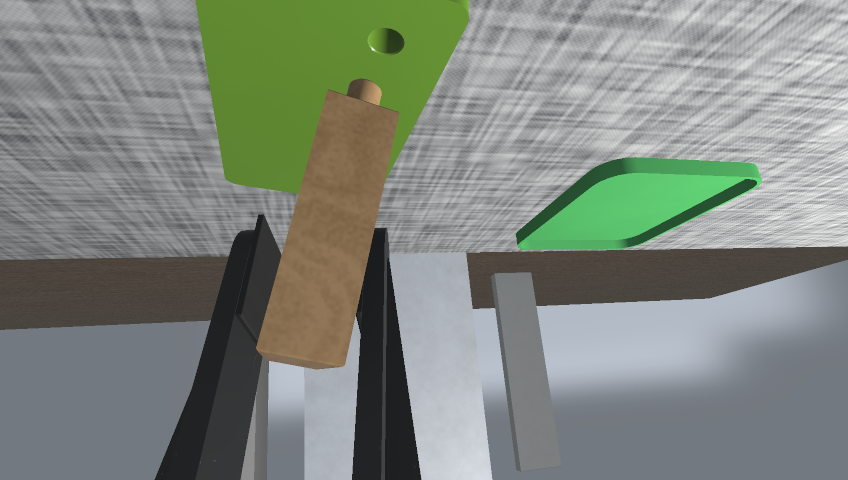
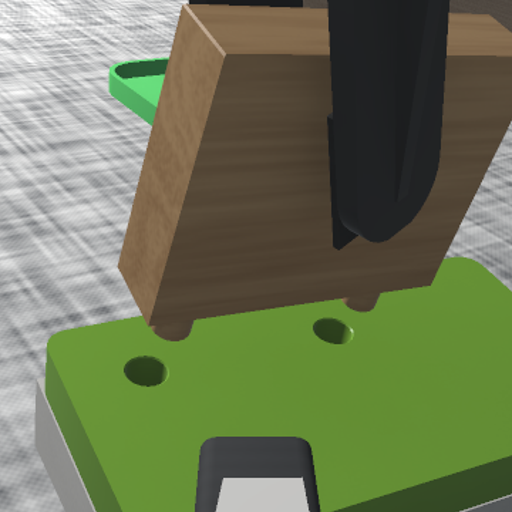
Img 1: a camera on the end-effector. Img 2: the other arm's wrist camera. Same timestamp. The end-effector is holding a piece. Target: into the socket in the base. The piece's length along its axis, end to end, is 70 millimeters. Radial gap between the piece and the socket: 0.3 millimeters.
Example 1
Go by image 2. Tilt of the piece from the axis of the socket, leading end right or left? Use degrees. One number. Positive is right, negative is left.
-8
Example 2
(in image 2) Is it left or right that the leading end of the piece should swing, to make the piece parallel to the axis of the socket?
right
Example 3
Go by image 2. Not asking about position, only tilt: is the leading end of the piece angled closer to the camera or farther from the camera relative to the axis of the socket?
farther
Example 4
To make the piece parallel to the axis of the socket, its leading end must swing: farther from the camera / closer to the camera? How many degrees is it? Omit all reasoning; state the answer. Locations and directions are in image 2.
4 degrees closer
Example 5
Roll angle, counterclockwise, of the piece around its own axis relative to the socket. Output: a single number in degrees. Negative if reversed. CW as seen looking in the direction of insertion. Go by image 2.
1
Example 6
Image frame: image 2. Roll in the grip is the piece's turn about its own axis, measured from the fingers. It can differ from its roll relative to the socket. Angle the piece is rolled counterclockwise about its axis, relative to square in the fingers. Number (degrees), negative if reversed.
-16
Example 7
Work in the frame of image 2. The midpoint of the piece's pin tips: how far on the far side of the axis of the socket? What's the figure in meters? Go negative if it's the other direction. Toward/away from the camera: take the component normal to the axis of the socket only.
-0.0019
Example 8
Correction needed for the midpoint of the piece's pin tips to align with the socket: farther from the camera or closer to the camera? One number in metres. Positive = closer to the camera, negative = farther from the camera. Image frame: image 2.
-0.0019
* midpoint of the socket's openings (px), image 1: (368, 95)
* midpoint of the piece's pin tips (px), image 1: (352, 131)
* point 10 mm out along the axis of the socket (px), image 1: (366, 123)
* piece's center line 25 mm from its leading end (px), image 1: (333, 206)
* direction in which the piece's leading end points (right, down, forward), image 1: [0.17, -0.94, 0.31]
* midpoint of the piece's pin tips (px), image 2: (268, 313)
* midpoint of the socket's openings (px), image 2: (244, 349)
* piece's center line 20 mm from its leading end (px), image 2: (294, 243)
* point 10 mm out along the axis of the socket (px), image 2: (250, 314)
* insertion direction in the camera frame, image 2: [-0.13, 0.86, 0.49]
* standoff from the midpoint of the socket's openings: 0.0125 m
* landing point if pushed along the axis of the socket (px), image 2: (260, 358)
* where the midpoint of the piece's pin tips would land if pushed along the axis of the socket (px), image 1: (355, 97)
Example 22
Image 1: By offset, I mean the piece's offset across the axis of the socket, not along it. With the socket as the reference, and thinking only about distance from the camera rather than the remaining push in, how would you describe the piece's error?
Further from the camera than the target
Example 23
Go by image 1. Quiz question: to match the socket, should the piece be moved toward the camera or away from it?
Toward it
